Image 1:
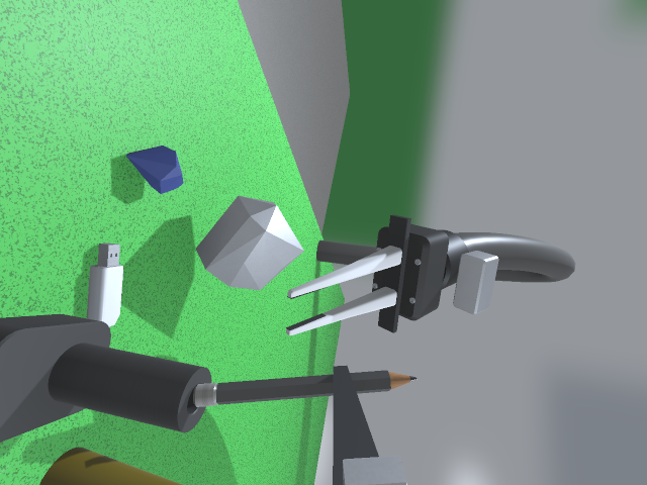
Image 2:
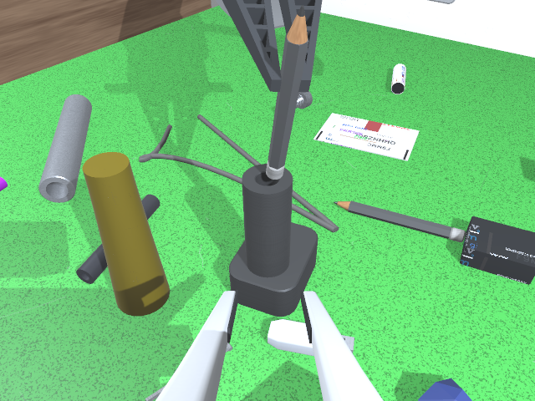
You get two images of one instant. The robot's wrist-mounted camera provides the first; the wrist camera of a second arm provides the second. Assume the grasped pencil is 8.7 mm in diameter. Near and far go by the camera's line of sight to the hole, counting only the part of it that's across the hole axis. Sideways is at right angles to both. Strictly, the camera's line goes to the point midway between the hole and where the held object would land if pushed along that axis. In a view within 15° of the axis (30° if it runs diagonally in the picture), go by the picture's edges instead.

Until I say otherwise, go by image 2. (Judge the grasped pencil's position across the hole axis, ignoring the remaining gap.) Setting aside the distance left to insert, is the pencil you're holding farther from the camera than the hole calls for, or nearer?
Farther

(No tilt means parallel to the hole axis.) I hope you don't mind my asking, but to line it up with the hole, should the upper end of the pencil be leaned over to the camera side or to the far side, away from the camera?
Far side

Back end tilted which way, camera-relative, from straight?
Toward the camera.

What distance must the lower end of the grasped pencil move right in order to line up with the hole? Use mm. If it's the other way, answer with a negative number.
-3.5

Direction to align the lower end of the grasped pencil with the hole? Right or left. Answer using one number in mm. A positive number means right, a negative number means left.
-3.5

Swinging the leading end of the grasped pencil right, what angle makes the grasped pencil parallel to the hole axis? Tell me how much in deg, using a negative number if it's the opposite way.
5

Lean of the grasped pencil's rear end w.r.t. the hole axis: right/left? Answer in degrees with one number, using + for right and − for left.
5

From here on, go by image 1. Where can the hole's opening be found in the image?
(195, 398)

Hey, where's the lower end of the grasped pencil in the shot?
(195, 395)

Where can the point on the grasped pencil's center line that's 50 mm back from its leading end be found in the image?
(316, 386)

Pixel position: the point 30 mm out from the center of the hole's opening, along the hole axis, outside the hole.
(263, 414)

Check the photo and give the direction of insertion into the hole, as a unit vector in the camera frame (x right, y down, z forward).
[-0.97, -0.12, 0.20]

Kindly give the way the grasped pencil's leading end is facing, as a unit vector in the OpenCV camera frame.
[-1.00, 0.05, -0.07]

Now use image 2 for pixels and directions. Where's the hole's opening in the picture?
(267, 178)

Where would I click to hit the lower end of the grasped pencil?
(274, 173)

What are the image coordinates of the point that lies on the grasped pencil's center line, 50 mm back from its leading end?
(286, 101)

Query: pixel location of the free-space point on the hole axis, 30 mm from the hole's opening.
(266, 125)

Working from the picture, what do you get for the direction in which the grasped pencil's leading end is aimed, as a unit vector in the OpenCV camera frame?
[-0.08, 0.54, 0.84]

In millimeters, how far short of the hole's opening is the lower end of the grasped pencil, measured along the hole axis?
1.2 mm

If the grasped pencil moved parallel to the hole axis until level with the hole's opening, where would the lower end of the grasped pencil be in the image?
(274, 175)

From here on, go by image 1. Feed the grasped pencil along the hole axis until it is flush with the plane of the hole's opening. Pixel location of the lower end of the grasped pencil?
(192, 395)

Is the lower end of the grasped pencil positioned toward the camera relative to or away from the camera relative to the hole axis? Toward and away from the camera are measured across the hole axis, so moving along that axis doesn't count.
Toward

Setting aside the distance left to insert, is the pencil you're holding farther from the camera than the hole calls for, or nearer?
Nearer
